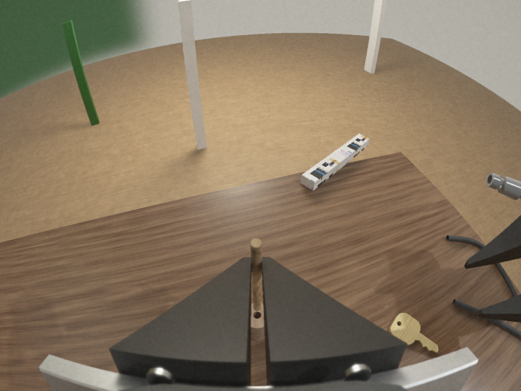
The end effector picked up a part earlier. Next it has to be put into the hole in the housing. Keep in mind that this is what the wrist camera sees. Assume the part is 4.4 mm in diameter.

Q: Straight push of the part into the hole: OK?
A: Yes. It's lined up and straight, so slide it straight in.
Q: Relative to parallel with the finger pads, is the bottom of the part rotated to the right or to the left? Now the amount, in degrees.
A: 0 degrees
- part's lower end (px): (257, 307)
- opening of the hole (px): (257, 315)
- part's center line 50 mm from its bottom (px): (256, 262)
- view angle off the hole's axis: 20 degrees
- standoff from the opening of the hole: 0.013 m
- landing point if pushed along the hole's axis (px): (257, 314)
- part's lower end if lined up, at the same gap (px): (257, 307)
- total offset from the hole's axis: 0.000 m
